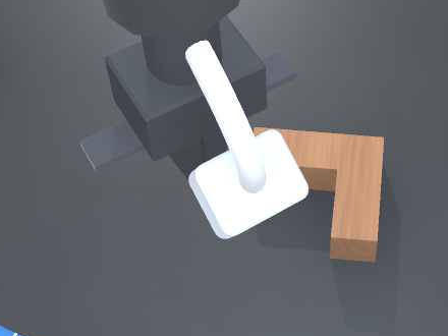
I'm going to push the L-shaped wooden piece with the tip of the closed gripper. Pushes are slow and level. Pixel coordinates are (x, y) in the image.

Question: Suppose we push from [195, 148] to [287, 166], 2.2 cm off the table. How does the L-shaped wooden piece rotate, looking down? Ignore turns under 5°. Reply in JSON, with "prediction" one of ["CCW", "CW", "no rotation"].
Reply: {"prediction": "no rotation"}
